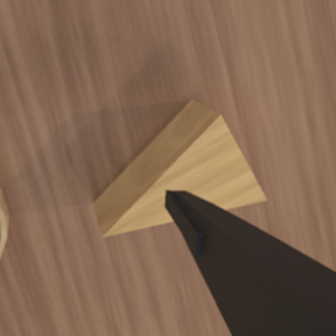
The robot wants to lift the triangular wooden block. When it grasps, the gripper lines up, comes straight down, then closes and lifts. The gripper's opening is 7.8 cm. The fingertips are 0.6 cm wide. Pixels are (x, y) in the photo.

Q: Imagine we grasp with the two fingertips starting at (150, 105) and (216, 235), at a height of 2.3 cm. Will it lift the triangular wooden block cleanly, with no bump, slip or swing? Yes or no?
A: Yes
